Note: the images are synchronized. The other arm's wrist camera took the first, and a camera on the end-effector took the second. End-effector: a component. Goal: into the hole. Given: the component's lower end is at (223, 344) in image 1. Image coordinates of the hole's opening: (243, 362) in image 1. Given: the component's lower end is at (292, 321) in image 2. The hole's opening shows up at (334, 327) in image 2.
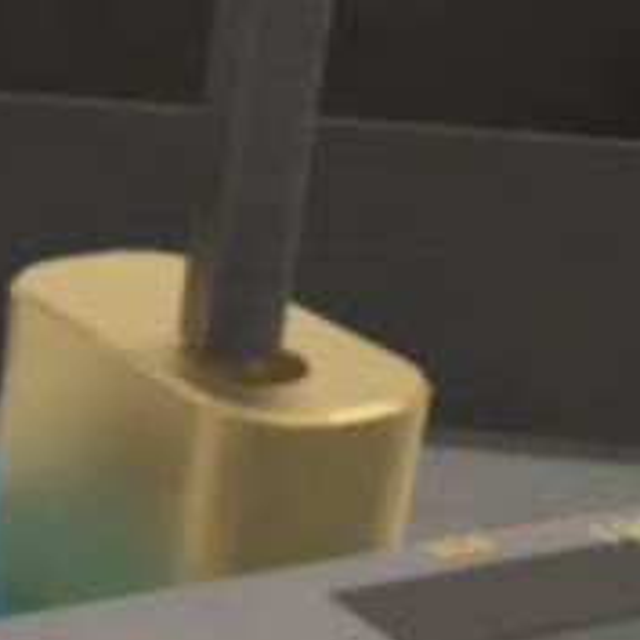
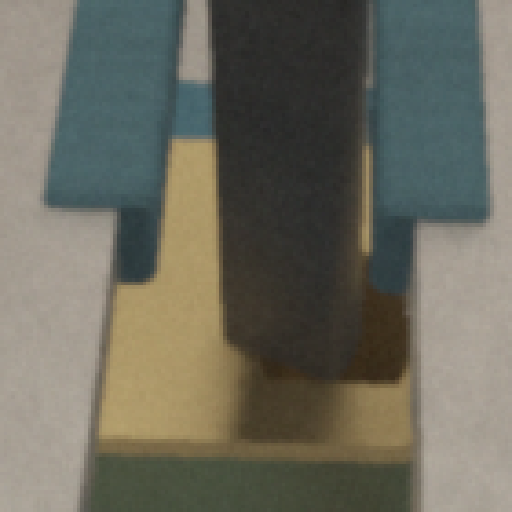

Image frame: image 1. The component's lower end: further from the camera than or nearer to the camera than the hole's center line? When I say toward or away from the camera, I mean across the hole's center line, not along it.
Further
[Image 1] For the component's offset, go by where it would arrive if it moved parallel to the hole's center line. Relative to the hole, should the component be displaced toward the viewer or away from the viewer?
Toward the viewer
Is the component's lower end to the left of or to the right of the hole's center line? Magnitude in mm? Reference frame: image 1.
Left, 2 mm
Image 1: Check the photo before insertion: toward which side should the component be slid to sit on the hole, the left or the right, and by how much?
The right, 2 mm
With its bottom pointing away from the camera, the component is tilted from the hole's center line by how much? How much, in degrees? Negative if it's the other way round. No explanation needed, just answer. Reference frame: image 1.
-3
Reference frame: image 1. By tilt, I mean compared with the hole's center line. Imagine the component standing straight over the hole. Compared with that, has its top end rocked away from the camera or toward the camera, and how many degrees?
Away from the camera, 3 degrees.
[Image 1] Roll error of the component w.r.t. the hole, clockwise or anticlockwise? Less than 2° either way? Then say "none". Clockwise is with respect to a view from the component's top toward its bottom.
Clockwise
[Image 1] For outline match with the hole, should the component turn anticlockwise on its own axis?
Yes
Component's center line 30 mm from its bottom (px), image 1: (258, 65)
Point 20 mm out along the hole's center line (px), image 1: (268, 181)
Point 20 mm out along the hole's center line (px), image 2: (345, 206)
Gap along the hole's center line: 1 mm
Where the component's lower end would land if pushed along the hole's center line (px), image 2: (291, 325)
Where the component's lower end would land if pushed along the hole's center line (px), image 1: (222, 350)
